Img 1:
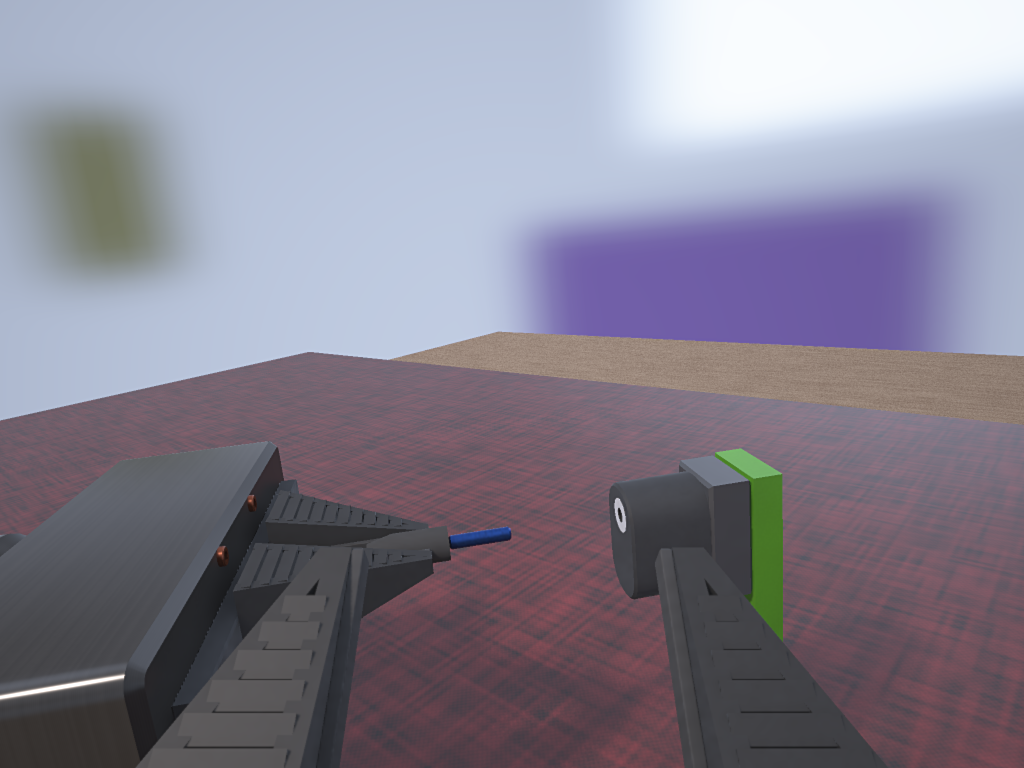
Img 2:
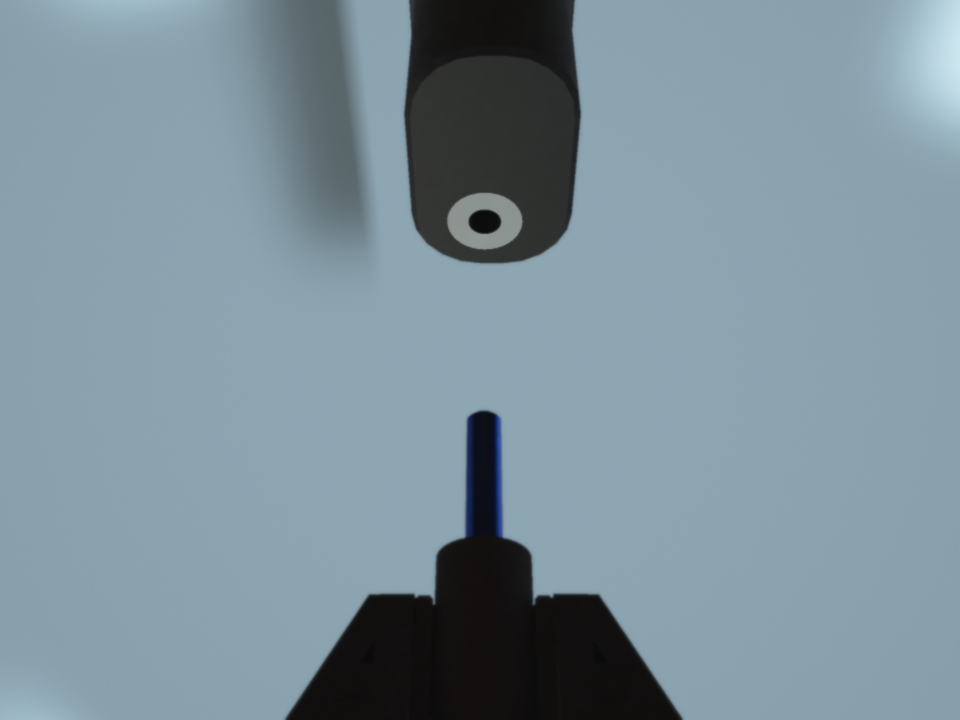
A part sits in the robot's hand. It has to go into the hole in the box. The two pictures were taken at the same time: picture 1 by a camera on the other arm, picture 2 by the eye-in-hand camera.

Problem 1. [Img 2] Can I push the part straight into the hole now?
Yes. It's lined up and straight, so push it straight in.
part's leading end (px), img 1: (510, 533)
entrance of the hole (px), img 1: (620, 515)
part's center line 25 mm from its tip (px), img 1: (424, 546)
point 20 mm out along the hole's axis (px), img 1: (554, 525)
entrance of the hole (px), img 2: (484, 221)
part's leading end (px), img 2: (483, 417)
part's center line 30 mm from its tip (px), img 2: (483, 674)
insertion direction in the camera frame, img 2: [0.00, -0.76, 0.65]
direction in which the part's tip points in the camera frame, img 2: [0.00, -0.77, 0.64]
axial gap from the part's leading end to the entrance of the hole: 33.1 mm
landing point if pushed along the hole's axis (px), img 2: (484, 221)
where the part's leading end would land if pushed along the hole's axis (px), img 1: (620, 515)
